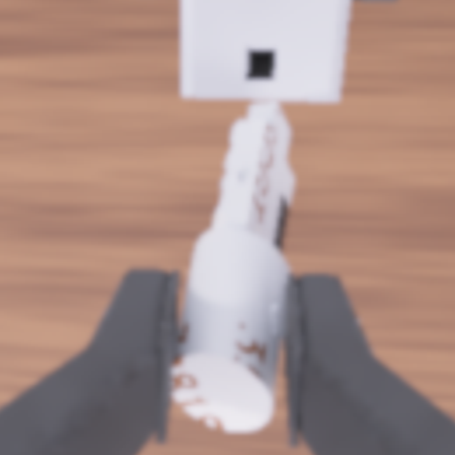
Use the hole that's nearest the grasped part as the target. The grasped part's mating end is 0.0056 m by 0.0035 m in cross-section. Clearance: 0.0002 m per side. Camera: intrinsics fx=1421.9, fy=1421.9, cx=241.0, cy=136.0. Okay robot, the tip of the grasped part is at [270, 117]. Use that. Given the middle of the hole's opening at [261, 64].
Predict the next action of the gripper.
Tilt the grasped part's tail end 7° to the right, pivoting on its tip. Twist it 20° clockwise, as seen from its tail end. Shift the grasped part 1.4 mm to the left and 1.2 mm nearer to the camera. Then guide it straight in.
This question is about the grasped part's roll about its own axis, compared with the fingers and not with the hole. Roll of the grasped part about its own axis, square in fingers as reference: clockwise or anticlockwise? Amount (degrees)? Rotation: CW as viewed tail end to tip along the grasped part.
Hard to tell from this view: somewhere between 1° anticlockwise and 30° anticlockwise. A closer look or another angle would help.
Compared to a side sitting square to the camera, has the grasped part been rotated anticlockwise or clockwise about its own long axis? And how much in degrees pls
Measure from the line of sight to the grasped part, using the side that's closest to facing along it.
Hard to tell from this view: somewhere between 4° anticlockwise and 32° anticlockwise. I'd look again from closer, or from another side.
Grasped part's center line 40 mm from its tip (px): [222, 381]
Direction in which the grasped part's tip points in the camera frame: [0.15, -0.73, 0.66]
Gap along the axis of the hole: 8.2 mm
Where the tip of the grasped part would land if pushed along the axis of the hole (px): [271, 71]
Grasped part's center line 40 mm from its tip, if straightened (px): [268, 388]
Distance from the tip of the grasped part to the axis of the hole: 1.9 mm
